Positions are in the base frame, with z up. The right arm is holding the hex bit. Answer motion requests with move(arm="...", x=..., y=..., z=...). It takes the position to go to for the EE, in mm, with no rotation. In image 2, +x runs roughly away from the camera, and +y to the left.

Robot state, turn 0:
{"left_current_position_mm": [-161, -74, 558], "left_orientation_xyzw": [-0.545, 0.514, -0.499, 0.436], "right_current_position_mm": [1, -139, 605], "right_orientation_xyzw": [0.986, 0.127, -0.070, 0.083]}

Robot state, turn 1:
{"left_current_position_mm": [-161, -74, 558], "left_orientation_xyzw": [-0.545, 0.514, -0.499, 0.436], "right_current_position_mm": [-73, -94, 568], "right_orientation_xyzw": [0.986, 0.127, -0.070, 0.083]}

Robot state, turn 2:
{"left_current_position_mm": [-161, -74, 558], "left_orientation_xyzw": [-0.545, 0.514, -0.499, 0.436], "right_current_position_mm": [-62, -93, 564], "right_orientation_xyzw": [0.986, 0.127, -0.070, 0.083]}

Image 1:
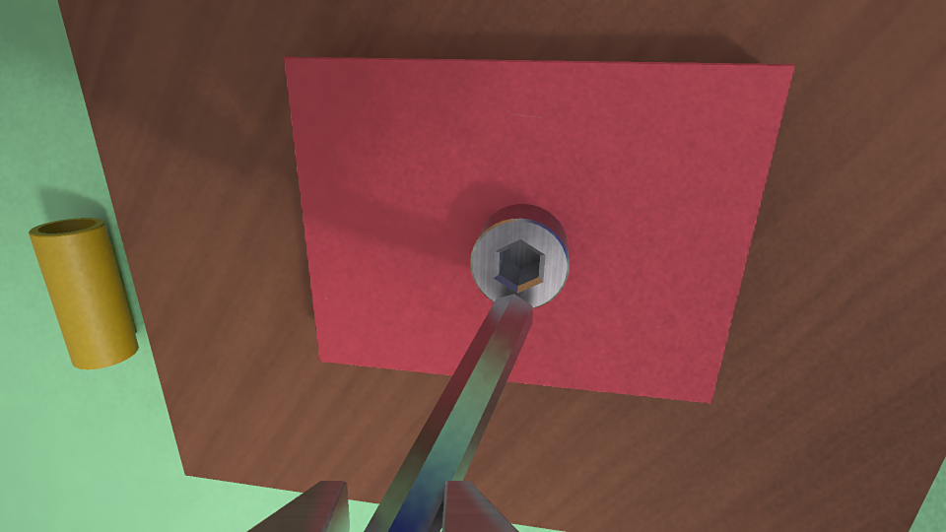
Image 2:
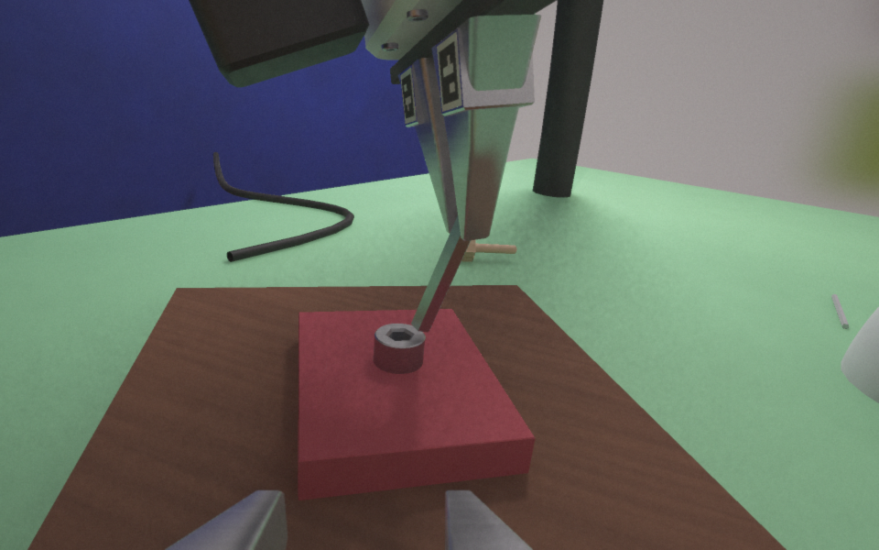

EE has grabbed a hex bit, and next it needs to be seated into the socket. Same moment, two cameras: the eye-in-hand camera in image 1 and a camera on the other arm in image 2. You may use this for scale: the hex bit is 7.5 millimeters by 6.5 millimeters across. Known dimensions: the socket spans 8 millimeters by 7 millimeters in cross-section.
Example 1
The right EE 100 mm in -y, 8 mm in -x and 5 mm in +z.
move(arm="right", x=-70, y=-193, z=569)

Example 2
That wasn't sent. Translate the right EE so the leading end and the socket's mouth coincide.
move(arm="right", x=-63, y=-86, z=561)
